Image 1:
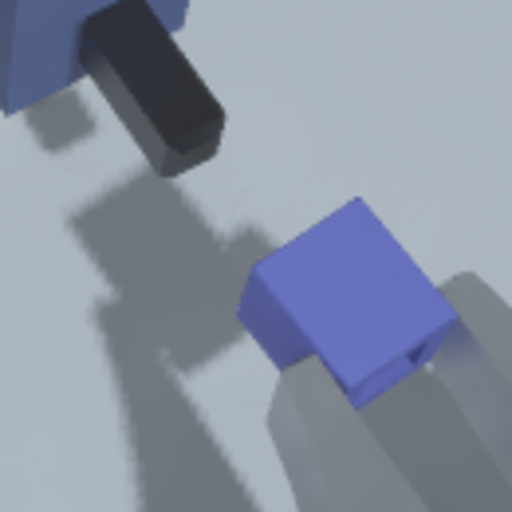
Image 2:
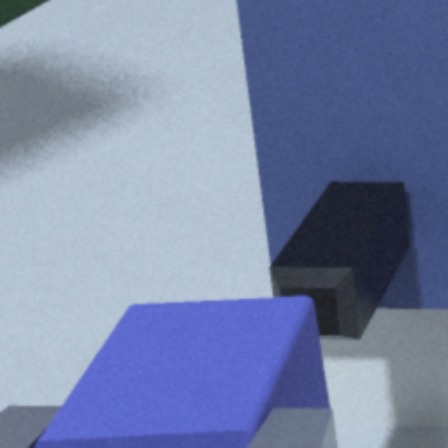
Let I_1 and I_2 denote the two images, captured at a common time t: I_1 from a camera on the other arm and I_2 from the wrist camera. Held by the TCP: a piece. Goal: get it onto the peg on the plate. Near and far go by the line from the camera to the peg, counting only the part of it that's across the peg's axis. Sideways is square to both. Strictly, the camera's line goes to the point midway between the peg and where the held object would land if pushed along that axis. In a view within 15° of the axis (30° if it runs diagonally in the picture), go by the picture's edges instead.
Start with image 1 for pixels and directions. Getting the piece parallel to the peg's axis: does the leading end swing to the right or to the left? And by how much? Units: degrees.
3° right
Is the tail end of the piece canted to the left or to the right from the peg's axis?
Right
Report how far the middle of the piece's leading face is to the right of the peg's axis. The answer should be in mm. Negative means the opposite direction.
2.8
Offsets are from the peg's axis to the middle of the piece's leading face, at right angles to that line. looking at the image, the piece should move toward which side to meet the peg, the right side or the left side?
the left side
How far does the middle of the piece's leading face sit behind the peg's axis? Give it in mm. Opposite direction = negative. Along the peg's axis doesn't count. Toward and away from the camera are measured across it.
-6.0
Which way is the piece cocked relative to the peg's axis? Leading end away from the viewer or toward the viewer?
Toward
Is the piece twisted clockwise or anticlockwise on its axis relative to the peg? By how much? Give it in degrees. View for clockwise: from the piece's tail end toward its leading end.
1° anticlockwise
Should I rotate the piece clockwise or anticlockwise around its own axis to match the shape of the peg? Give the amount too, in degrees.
1° clockwise
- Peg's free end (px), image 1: (199, 155)
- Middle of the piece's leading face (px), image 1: (295, 255)
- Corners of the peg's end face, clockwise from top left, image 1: (182, 155), (222, 134), (216, 155), (177, 176)
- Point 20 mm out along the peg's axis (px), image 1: (280, 270)
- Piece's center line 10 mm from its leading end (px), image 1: (343, 314)
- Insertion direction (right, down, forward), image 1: [-0.49, -0.75, 0.44]
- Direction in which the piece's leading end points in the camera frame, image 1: [-0.56, -0.73, 0.39]
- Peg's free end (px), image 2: (310, 311)
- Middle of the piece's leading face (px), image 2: (234, 373)
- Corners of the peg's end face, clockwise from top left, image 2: (279, 287), (335, 288), (340, 335), (285, 335)
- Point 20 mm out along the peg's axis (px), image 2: (242, 420)
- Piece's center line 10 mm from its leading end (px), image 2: (200, 441)
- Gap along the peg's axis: 21.1 mm
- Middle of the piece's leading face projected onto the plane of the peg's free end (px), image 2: (308, 263)
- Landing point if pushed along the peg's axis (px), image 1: (208, 132)
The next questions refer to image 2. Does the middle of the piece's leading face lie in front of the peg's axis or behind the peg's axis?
In front
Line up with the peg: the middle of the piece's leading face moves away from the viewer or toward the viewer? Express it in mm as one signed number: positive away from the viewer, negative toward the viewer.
5.8
